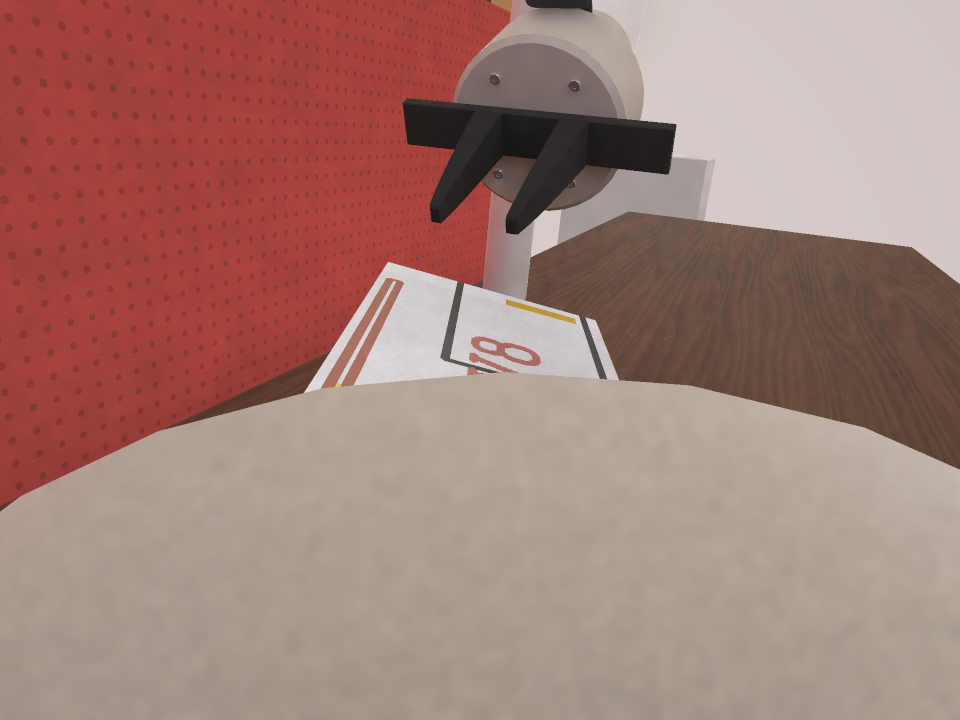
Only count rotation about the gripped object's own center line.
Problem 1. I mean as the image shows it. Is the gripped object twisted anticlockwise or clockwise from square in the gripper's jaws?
clockwise
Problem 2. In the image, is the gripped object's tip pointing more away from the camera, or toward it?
away
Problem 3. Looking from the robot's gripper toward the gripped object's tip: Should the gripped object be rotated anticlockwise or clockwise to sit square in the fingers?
anticlockwise
